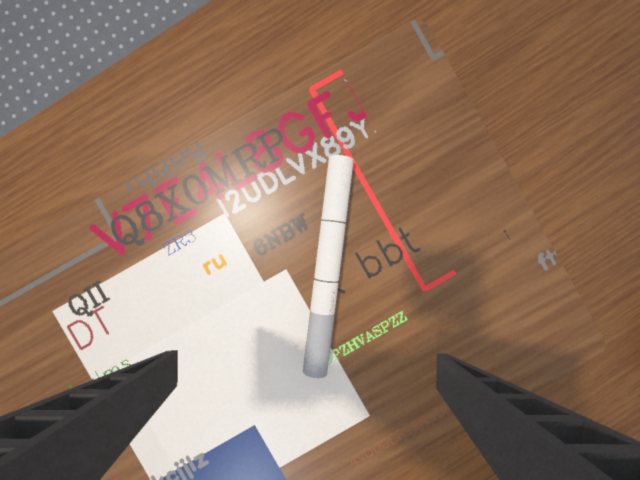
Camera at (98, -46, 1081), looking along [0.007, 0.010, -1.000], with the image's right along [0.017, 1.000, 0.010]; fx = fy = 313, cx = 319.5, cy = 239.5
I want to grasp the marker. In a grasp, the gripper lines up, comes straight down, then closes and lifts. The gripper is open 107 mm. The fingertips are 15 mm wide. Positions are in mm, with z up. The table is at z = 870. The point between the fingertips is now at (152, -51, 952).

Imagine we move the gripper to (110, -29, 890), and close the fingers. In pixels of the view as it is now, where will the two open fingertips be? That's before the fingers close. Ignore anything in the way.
(257, 255) and (431, 258)

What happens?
The fingers miss it, and close on air.

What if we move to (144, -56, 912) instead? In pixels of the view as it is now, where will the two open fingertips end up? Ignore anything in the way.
(199, 321) and (397, 323)

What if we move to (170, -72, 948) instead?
(131, 405) and (383, 408)

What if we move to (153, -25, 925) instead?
(252, 344) and (465, 347)

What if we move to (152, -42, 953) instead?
(198, 368) and (457, 371)

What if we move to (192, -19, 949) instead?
(257, 455) and (508, 457)

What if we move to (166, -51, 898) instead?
(219, 352) and (401, 354)

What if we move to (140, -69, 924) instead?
(165, 320) and (378, 323)

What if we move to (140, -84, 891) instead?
(167, 307) and (343, 309)
